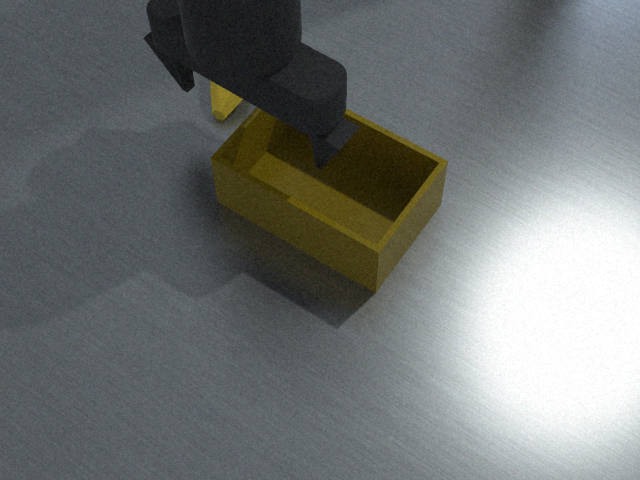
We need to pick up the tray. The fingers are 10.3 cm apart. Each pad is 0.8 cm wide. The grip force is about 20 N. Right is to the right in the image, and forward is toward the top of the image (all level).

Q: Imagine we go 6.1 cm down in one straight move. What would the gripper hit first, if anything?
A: The tray
